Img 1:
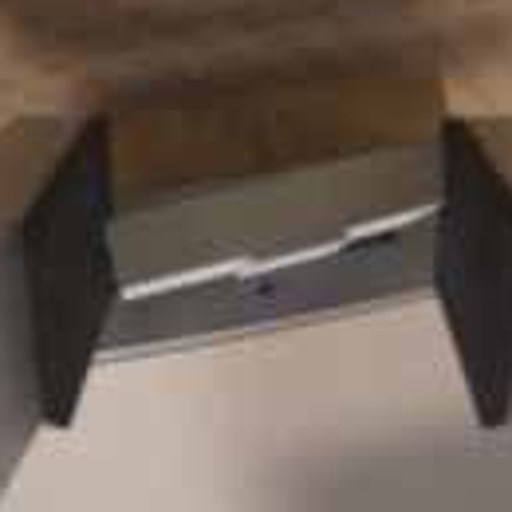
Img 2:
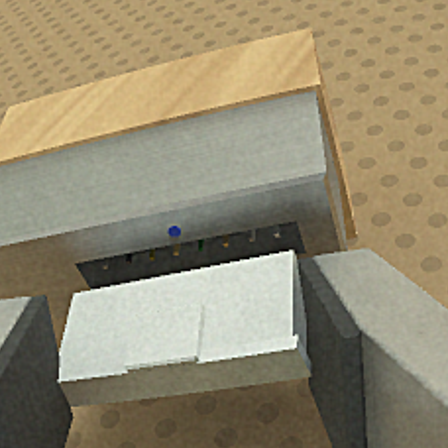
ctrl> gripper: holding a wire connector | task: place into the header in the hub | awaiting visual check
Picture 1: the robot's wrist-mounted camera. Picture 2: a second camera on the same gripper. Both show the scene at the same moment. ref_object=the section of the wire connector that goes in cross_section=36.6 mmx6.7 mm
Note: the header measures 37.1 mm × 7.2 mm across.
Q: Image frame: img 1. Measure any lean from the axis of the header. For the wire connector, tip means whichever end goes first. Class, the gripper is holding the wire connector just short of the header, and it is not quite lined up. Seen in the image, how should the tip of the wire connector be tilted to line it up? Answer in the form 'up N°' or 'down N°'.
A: up 3°

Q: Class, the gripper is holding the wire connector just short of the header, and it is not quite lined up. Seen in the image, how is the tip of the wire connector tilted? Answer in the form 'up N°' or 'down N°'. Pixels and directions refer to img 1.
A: down 3°

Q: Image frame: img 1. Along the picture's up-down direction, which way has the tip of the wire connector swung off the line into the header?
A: Downward

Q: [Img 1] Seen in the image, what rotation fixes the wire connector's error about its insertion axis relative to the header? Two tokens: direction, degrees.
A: clockwise 5

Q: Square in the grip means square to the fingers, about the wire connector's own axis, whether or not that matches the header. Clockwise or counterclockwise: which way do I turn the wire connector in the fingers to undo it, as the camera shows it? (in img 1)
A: clockwise

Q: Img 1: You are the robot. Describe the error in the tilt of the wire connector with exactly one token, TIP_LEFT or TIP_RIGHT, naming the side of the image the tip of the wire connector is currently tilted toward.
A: TIP_LEFT
